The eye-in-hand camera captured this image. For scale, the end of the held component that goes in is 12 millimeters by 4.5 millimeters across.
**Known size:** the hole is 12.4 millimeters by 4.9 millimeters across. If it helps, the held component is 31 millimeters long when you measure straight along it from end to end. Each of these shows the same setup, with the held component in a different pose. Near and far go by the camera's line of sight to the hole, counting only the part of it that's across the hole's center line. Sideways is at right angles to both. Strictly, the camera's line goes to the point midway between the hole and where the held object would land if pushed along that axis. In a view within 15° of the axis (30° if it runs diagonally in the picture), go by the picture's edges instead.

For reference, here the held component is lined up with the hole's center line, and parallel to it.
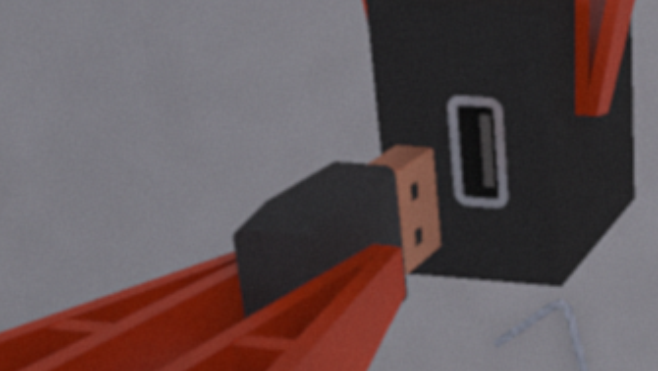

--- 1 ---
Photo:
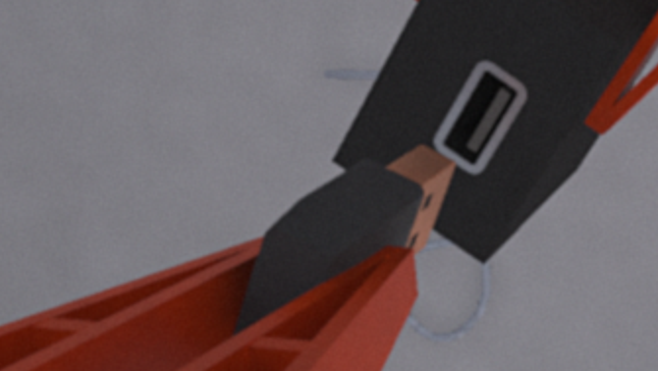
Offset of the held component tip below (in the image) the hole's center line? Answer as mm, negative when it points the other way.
3
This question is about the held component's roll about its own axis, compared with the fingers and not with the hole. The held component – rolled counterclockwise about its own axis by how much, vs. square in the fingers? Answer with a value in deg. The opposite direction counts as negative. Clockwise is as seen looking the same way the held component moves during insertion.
-23.4
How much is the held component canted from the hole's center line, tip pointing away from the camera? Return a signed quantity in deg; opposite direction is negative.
3.1
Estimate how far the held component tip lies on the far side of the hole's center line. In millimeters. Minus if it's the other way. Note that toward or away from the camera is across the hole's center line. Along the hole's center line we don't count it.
3
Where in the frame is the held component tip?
(423,196)
